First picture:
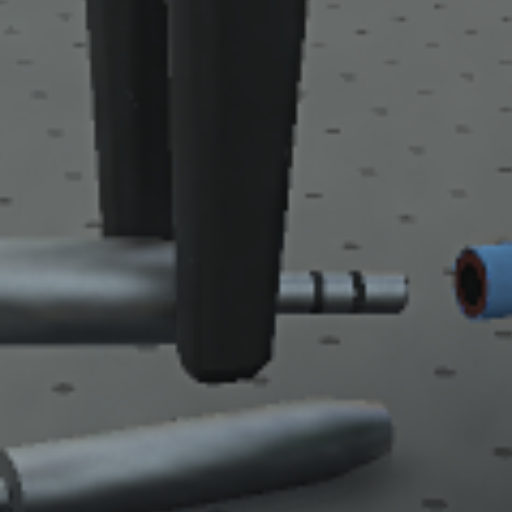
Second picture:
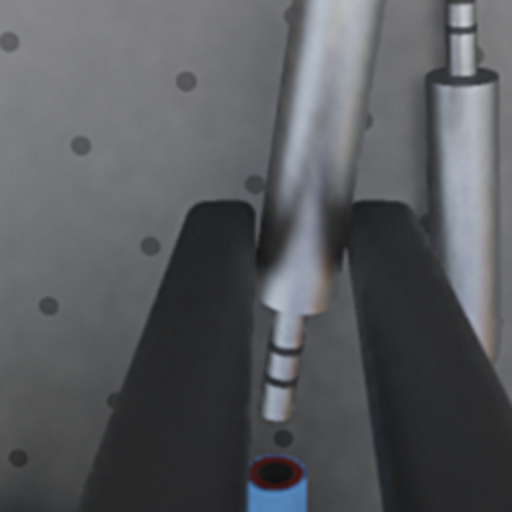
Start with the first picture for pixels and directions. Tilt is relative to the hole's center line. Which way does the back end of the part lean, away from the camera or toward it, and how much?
Away from the camera, 5.8 degrees.
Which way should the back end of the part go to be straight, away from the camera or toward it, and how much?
Toward the camera, 5.8 degrees.
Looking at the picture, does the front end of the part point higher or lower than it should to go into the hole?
lower
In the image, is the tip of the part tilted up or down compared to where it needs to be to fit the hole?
down
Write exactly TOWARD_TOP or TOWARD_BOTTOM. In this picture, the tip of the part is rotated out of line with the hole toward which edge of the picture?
TOWARD_BOTTOM
